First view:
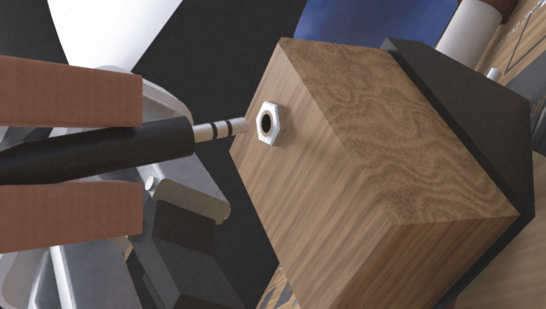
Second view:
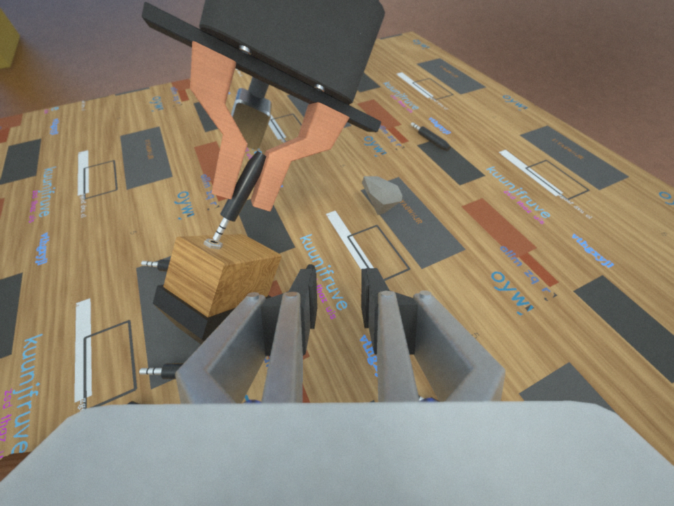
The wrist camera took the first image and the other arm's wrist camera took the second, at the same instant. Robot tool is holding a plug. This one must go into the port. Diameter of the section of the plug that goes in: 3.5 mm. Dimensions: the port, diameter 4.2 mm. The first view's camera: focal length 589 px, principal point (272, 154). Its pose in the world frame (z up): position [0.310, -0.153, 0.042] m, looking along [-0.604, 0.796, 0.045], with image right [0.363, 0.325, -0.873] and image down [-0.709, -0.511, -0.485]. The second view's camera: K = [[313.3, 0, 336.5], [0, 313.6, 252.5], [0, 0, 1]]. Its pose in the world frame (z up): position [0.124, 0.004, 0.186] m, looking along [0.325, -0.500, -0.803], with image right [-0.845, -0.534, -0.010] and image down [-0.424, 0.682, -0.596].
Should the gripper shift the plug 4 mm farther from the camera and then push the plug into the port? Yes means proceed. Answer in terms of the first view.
No. That move goes the wrong way. Swing the plug's tail end 11° up in the image, pivoting on its tip. Shift the plug 4 mm closer to the camera. Then push it straight in.
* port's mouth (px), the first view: (266, 123)
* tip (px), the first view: (245, 124)
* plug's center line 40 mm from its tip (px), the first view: (55, 159)
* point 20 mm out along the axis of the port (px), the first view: (178, 120)
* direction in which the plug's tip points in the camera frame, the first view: [0.85, -0.19, 0.49]
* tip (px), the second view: (215, 239)
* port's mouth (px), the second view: (214, 242)
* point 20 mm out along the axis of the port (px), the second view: (224, 207)
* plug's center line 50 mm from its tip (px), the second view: (260, 156)
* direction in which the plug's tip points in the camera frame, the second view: [-0.52, 0.84, 0.17]
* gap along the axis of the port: 3 mm
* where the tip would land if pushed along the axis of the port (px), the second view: (214, 244)
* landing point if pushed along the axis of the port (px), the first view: (257, 125)
